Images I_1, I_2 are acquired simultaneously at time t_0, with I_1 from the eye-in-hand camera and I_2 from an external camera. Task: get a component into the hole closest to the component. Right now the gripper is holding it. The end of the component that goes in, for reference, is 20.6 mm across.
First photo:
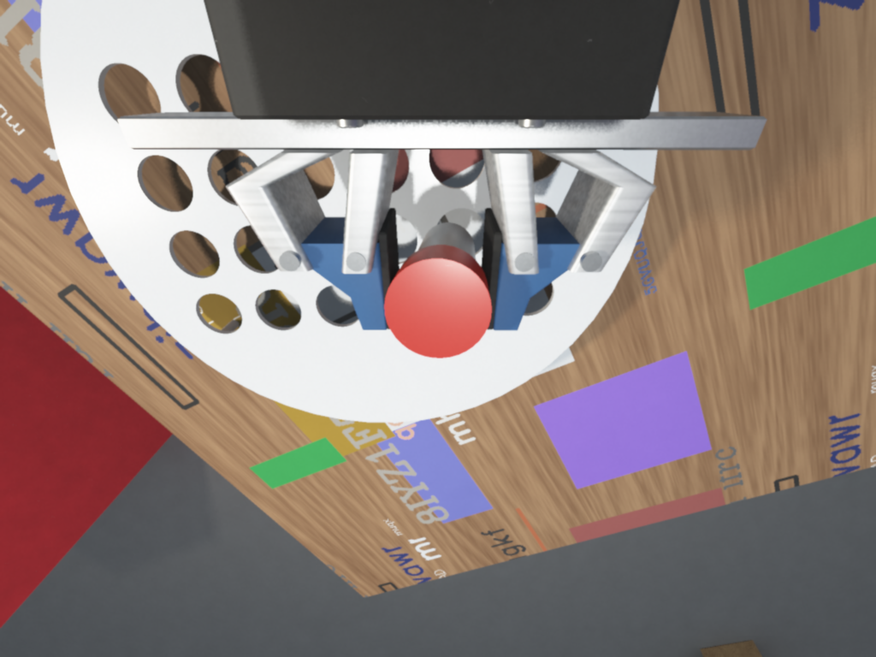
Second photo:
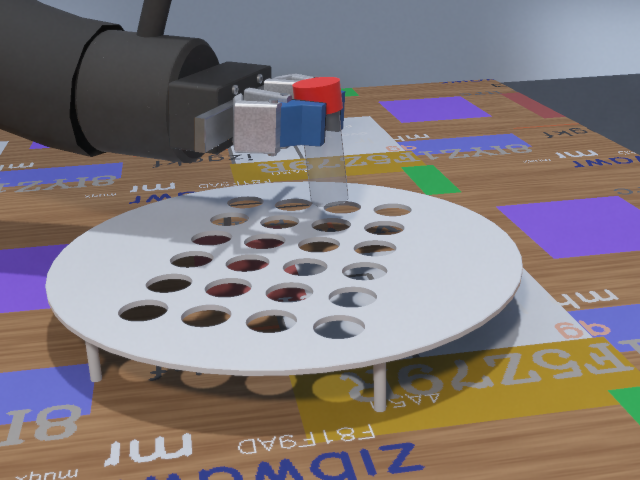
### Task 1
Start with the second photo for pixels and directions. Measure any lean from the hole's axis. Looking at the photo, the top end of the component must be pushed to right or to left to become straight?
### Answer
right

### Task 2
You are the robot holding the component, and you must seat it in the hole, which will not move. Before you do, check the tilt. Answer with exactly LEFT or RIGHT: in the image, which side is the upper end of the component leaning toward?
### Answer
LEFT
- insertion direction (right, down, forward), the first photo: [0.03, -0.49, 0.87]

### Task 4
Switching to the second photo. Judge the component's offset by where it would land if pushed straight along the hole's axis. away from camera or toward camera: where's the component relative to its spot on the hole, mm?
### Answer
toward camera, 5.6 mm
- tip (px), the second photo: [330, 201]
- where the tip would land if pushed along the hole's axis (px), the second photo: [330, 228]
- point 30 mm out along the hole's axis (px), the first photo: [463, 257]
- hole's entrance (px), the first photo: [461, 234]
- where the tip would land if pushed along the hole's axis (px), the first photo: [448, 238]
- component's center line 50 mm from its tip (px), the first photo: [441, 290]
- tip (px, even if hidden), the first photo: [448, 249]
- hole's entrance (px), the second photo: [331, 224]
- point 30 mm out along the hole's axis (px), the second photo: [330, 173]
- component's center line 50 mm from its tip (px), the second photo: [319, 111]
